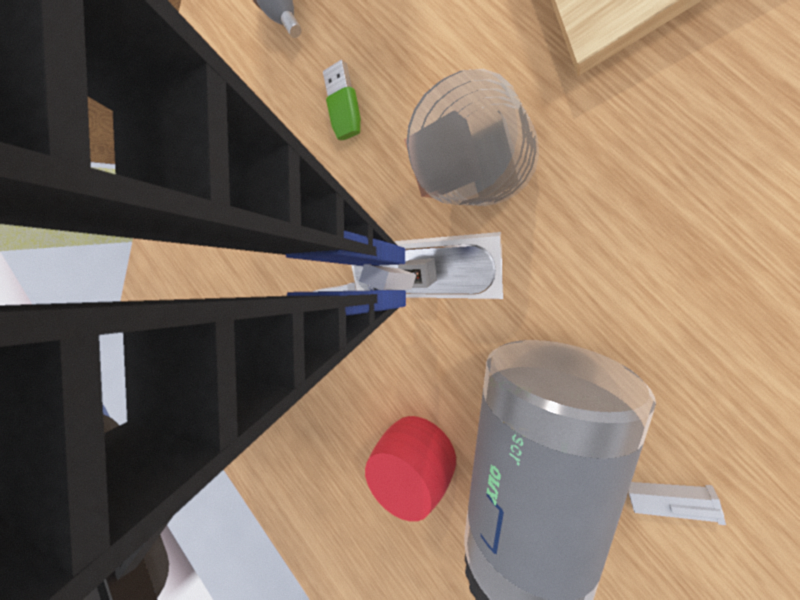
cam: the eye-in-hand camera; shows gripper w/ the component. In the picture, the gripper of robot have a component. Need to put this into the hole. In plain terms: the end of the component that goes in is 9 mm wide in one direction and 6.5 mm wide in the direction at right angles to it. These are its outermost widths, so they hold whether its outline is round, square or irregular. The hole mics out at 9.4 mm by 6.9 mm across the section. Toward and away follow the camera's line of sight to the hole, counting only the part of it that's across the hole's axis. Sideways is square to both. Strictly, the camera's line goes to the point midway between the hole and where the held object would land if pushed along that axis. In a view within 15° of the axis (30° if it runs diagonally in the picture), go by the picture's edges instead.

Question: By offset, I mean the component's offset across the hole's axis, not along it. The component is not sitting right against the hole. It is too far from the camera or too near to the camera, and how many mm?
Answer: Too near to the camera, by 1.2 mm.
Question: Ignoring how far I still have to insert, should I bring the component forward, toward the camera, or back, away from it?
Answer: I should bring it back.
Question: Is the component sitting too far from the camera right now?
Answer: No
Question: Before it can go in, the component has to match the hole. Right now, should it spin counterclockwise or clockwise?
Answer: counterclockwise
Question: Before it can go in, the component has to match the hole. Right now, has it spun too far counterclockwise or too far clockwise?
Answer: clockwise
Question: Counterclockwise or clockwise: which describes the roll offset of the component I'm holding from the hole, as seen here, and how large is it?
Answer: Clockwise, 20°.
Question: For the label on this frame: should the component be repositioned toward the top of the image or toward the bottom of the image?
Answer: Bottom
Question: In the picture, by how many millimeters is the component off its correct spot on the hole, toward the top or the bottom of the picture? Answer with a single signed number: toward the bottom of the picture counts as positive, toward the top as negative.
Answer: -0.9 mm
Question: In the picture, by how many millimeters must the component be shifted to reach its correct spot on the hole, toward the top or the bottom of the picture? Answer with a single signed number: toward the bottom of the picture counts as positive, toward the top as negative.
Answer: +0.9 mm
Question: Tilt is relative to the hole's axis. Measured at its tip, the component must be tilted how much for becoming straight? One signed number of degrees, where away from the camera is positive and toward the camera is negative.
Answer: -12°
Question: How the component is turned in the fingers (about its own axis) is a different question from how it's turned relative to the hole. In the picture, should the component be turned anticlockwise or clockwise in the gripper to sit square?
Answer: anticlockwise
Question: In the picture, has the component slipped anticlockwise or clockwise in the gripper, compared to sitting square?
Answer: clockwise
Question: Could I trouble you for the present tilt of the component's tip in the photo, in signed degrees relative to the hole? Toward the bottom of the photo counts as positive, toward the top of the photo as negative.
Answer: +13°
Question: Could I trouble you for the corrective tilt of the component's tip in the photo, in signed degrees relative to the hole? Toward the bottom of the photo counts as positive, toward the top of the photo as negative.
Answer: -13°
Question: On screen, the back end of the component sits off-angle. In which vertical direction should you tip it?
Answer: Down
